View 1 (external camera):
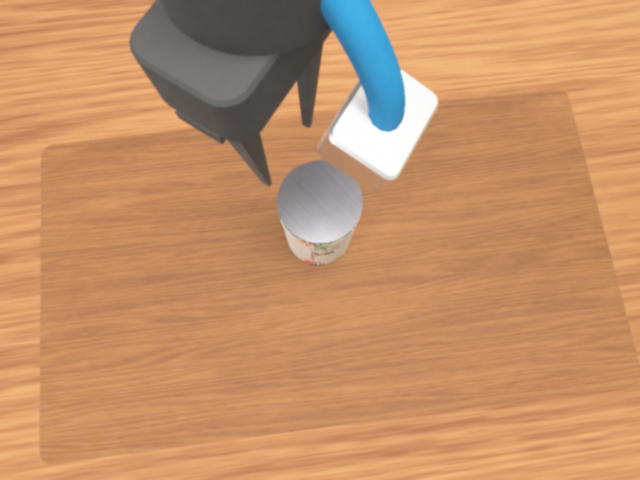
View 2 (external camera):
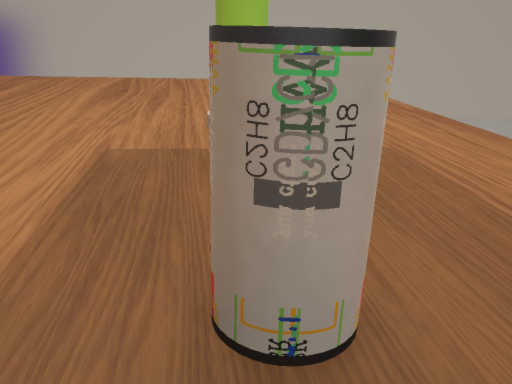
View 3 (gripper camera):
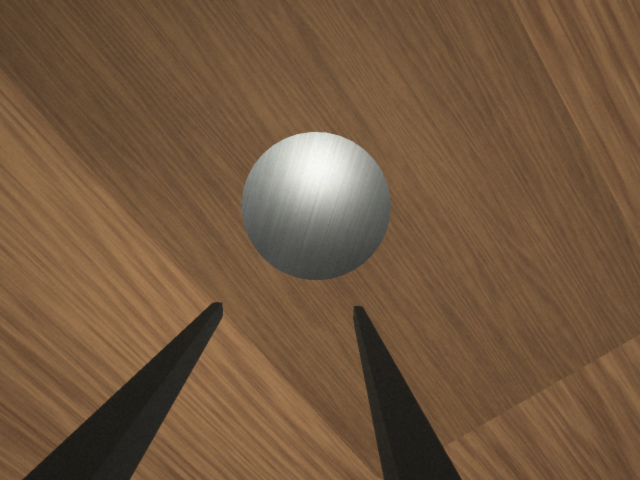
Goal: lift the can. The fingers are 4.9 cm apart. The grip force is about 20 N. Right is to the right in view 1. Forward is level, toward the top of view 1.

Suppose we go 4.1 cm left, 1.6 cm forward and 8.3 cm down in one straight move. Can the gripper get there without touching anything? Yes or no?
Yes
